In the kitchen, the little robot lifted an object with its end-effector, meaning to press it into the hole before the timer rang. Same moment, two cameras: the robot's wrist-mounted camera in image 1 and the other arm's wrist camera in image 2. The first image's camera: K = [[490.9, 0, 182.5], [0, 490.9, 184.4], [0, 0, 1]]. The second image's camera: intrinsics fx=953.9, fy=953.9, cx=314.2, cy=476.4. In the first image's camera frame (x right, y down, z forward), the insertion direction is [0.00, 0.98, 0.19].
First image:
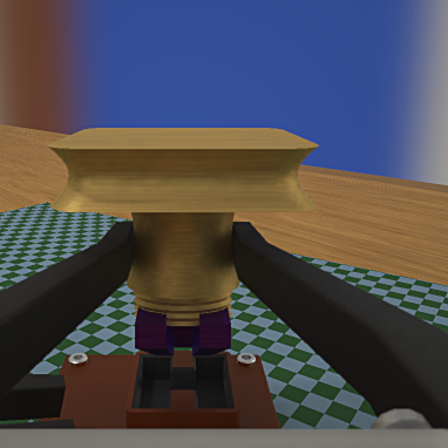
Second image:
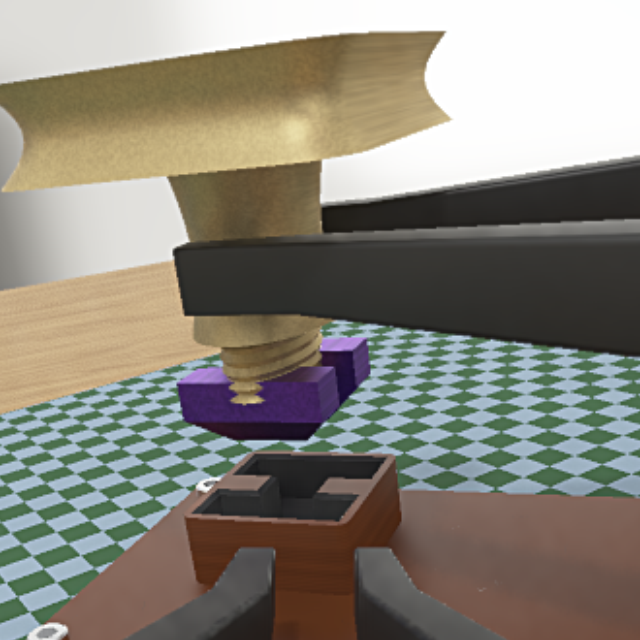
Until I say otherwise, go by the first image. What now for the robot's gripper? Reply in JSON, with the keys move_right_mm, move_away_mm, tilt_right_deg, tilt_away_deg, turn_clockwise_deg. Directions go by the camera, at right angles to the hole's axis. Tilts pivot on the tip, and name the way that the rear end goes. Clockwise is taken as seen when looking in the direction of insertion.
{"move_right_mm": 0.0, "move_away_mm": 0.0, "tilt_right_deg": 0, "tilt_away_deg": 0, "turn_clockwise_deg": 0}
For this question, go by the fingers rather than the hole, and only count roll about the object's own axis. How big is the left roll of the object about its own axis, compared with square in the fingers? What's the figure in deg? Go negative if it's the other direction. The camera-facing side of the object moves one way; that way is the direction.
0
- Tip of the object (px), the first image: (182, 343)
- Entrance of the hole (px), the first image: (182, 378)
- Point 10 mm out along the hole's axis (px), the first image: (182, 345)
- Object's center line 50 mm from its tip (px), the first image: (182, 163)
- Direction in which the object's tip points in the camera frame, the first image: [0.00, 0.98, 0.19]
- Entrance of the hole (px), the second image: (293, 484)
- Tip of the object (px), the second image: (284, 425)
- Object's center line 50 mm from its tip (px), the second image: (238, 109)
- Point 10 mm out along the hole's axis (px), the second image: (285, 429)
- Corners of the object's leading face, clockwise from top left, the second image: (231, 439), (264, 411), (335, 412), (307, 441)
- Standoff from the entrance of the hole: 10.7 mm
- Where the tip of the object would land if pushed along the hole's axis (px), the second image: (293, 484)
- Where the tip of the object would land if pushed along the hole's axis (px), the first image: (182, 378)
